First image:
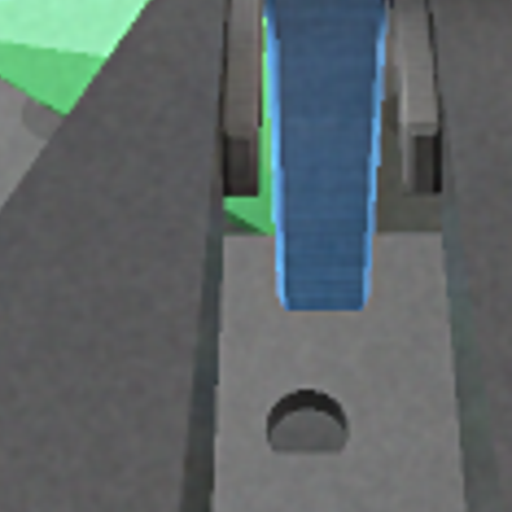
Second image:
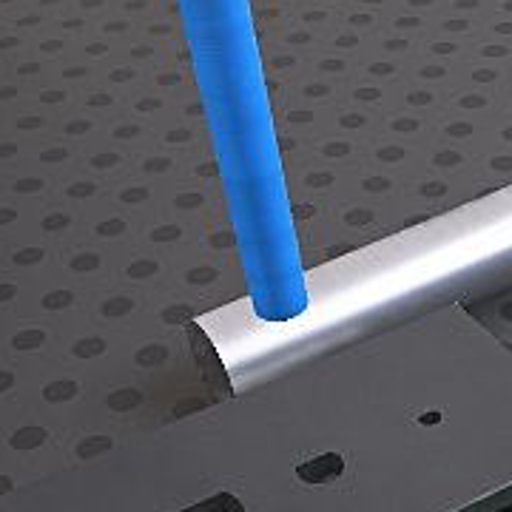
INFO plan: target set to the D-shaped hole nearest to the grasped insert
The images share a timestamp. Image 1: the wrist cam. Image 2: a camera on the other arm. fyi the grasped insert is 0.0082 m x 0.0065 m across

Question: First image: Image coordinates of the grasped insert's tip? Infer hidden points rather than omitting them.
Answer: [323, 286]
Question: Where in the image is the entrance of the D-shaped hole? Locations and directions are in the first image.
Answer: [307, 429]
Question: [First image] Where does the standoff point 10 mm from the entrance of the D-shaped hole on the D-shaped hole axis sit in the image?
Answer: [305, 389]
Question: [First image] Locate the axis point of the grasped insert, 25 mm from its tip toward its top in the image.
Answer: [324, 175]
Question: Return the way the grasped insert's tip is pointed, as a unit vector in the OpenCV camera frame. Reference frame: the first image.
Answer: [0.03, 0.53, 0.85]
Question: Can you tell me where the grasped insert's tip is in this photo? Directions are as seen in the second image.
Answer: [282, 308]
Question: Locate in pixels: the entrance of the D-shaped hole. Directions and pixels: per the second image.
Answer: [320, 467]
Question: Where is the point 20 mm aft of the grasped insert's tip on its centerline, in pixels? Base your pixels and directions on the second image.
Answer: [252, 177]
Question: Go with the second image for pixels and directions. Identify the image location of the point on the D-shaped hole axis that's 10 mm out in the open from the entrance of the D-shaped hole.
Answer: [313, 423]
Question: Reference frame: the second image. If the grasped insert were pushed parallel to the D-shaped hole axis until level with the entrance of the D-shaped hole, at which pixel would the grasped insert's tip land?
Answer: [309, 471]
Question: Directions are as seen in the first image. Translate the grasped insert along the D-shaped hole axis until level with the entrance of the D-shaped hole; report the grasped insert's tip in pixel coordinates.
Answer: [326, 430]
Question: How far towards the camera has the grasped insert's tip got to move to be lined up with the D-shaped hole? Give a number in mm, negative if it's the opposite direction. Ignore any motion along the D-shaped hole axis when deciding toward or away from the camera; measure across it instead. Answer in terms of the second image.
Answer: -0.6
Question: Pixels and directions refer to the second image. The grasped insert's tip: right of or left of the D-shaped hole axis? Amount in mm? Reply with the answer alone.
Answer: 1.9 mm left
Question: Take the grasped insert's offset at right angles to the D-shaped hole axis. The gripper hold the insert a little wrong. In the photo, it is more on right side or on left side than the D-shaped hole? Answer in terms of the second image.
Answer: Left side
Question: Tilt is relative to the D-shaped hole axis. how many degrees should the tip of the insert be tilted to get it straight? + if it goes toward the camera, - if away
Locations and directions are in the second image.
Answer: -5°
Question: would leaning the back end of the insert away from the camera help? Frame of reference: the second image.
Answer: no
